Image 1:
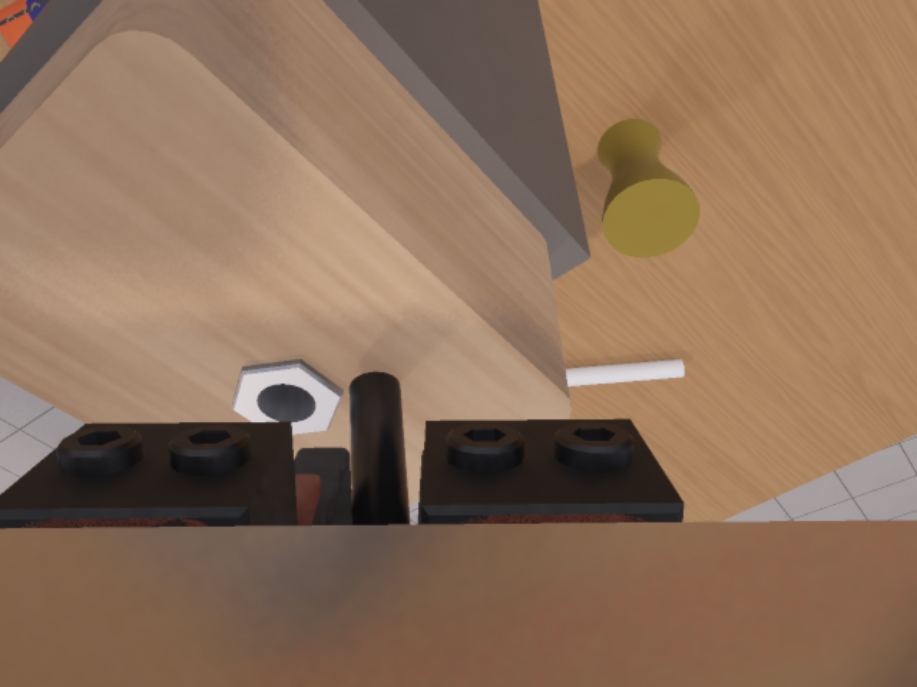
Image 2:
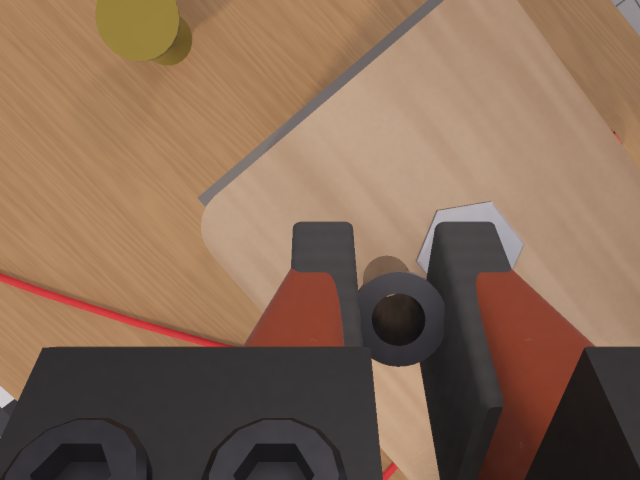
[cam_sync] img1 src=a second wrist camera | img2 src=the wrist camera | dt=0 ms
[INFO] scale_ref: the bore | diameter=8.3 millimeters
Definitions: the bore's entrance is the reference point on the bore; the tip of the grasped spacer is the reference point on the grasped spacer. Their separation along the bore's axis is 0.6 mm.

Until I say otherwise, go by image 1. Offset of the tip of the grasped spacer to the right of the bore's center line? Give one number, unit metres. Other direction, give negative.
0.0119

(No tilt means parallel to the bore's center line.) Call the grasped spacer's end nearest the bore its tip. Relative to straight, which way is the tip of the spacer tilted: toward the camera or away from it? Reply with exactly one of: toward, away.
toward

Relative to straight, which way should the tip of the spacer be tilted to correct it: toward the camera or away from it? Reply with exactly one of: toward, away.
away

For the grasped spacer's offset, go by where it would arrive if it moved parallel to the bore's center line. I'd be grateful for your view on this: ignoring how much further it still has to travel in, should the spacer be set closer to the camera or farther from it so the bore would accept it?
farther

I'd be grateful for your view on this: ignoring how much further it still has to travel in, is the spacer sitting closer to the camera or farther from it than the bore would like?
closer

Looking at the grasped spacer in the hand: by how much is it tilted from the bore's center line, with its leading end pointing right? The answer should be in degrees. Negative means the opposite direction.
-6

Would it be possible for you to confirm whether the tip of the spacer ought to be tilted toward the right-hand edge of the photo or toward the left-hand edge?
It ought to be tilted toward the right-hand edge.
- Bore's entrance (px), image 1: (286, 403)
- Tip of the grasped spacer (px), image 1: (374, 387)
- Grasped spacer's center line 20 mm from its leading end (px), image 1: (381, 516)
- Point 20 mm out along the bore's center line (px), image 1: (266, 524)
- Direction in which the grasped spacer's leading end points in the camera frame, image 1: [-0.10, -0.77, 0.63]
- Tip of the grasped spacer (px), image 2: (386, 279)
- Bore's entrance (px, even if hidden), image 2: (471, 253)
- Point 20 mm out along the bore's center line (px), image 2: (517, 284)
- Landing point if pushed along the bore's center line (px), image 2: (386, 278)
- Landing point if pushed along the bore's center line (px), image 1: (375, 384)

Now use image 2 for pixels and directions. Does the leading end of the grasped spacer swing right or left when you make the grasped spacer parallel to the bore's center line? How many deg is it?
Left, 5°

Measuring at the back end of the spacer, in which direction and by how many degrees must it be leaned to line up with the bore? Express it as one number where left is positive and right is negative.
-5°

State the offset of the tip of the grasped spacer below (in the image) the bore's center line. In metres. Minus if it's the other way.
0.0039

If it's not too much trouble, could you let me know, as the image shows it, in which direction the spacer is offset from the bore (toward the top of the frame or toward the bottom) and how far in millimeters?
Toward the bottom of the frame, 3.9 mm
